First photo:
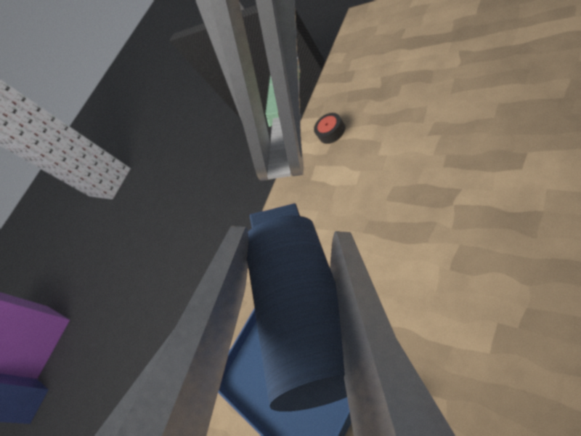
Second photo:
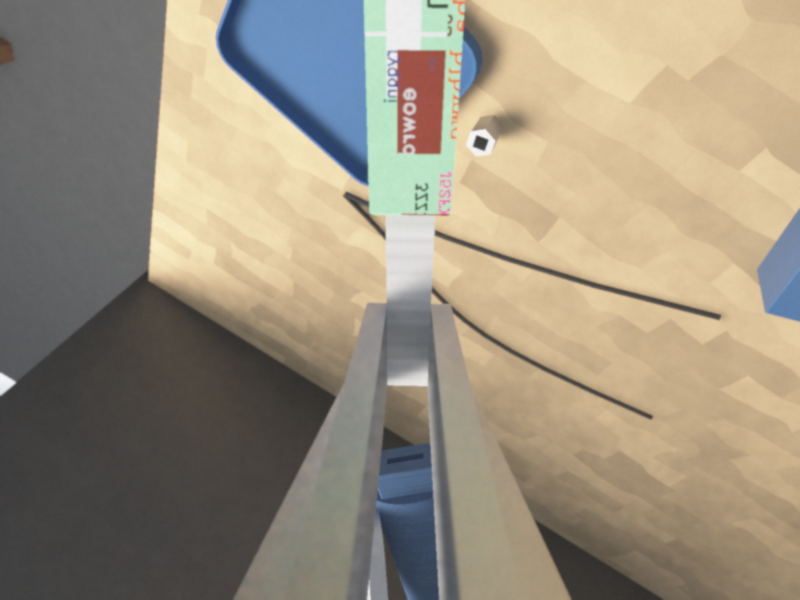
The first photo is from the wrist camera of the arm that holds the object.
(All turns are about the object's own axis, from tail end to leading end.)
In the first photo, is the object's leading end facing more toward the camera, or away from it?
Away
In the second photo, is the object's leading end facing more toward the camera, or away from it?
Toward
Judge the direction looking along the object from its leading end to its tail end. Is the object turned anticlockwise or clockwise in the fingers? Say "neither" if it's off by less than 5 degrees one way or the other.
Clockwise
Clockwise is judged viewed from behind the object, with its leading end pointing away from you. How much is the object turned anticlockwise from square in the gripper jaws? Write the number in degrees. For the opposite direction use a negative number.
11
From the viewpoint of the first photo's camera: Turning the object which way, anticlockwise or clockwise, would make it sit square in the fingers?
Clockwise
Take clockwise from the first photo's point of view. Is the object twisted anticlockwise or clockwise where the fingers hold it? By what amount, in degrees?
Anticlockwise, 11 degrees
